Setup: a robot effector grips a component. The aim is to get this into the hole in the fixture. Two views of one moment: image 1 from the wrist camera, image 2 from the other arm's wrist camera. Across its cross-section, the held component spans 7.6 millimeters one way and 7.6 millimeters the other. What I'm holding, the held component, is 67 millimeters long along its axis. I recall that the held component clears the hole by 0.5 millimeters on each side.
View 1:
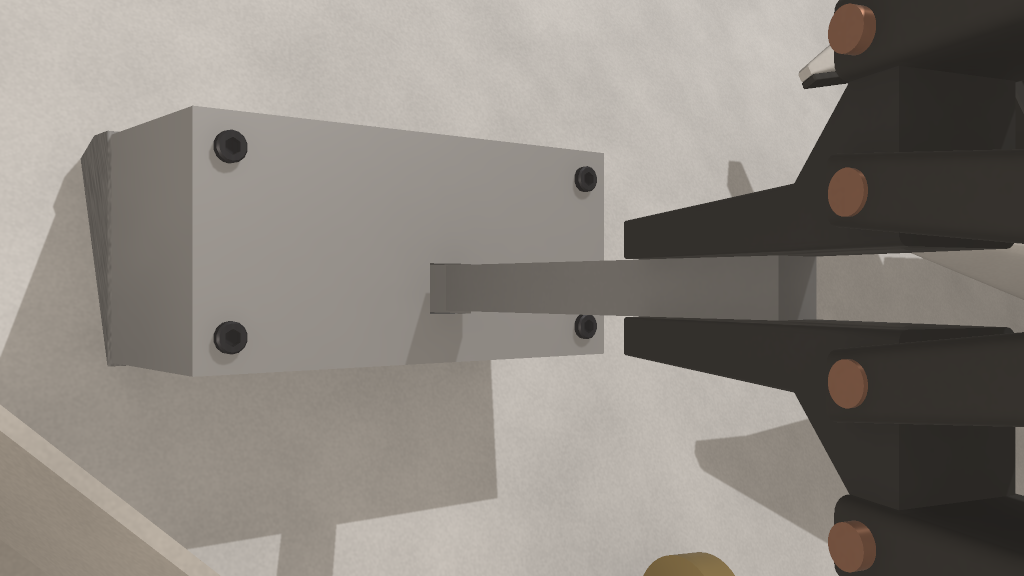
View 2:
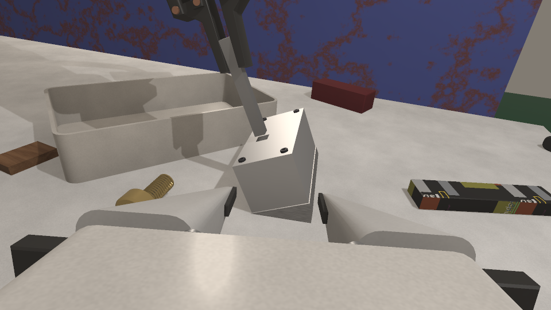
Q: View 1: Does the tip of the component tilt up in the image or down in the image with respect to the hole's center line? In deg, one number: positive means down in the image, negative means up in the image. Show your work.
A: Tip at (464, 287)
50 mm back along its center line: (689, 287)
If it were straight, that would be at (689, 287)
The difference has a component of 0.0 px up in the image
At about 7.58 px/mm, that's 0.0 / 7.58 = 0.0 mm
Its tail end leans asin(0.0 / 50) = 0° that way
Final answer: 0
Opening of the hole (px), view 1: (450, 288)
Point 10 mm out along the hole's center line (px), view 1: (486, 288)
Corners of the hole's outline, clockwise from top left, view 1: (430, 263), (471, 263), (471, 313), (430, 314)
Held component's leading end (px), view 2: (261, 133)
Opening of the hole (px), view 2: (262, 138)
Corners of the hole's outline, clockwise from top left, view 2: (258, 136), (269, 134), (267, 139), (255, 141)
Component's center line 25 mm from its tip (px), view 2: (248, 100)
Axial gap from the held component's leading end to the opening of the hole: 3.6 mm
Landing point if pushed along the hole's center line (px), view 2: (262, 138)
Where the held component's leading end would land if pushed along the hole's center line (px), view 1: (451, 287)
